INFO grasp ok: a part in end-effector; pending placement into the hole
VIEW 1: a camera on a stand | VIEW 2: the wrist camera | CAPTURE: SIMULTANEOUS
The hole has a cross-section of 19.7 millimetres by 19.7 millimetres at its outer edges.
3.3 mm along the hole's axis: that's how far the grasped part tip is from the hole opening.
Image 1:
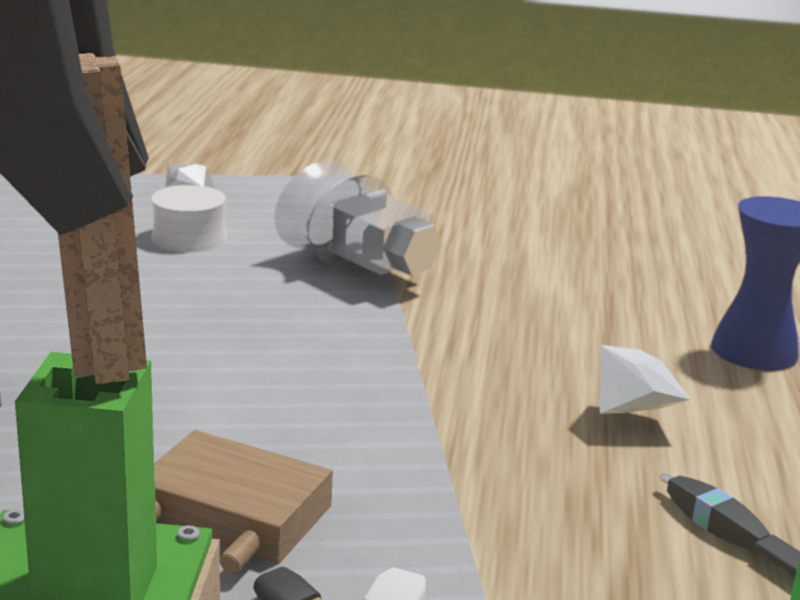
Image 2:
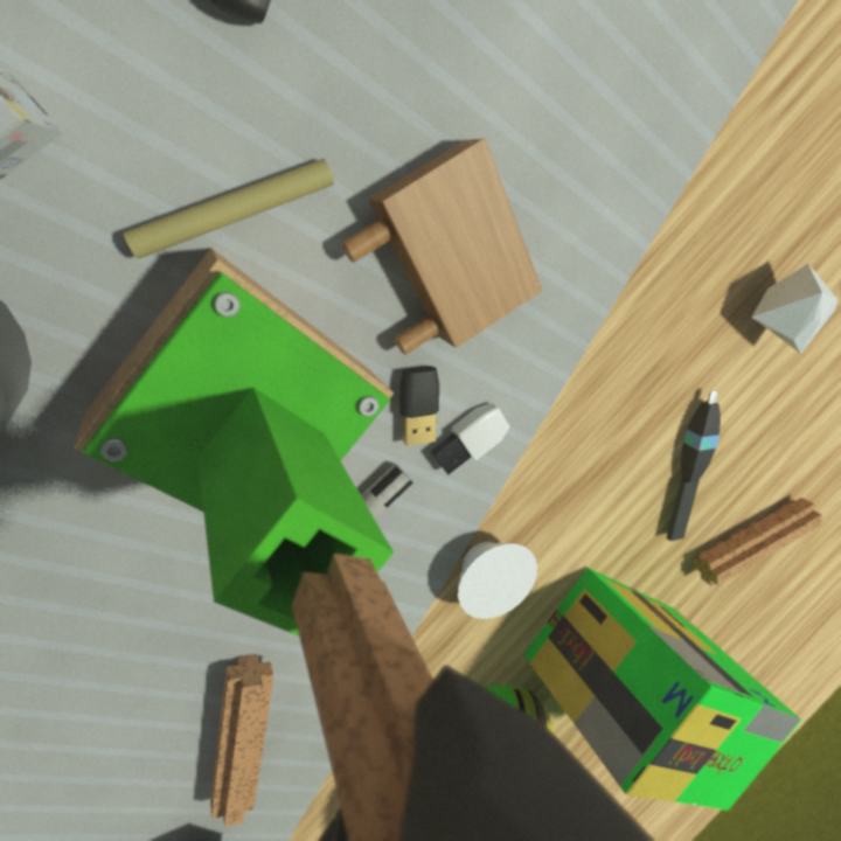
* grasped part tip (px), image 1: [109, 367]
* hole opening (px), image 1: [85, 379]
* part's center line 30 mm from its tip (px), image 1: [98, 252]
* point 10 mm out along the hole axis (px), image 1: [83, 343]
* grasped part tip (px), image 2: [338, 592]
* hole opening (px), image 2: [308, 576]
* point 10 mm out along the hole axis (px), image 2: [319, 608]
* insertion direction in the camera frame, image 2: [-0.37, -0.38, 0.85]
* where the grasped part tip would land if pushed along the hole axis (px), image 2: [334, 582]
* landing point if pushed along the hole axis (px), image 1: [110, 379]
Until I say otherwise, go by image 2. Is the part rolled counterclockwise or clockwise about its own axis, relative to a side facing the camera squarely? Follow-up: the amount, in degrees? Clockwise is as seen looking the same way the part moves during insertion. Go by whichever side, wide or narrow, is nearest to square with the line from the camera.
clockwise, 35°
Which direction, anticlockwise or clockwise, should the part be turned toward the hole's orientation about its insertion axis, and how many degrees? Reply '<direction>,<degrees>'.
clockwise,21
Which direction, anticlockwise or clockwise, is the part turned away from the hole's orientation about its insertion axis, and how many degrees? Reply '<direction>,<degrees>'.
anticlockwise,21
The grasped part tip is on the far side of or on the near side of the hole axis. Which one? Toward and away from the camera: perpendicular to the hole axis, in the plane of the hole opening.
far side
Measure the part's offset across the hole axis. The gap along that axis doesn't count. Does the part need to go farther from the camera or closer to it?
Closer to the camera, by 4 mm.
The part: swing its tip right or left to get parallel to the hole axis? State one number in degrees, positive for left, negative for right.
1
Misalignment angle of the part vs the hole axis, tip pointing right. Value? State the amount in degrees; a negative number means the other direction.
1
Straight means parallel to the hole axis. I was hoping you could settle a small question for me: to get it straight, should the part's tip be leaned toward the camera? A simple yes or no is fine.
Yes
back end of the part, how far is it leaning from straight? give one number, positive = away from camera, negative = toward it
-3°
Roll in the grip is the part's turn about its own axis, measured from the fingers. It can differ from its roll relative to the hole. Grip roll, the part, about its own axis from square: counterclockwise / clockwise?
counterclockwise
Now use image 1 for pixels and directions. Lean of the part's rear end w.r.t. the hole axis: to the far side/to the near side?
far side
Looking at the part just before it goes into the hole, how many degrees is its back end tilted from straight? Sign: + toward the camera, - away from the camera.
-2°
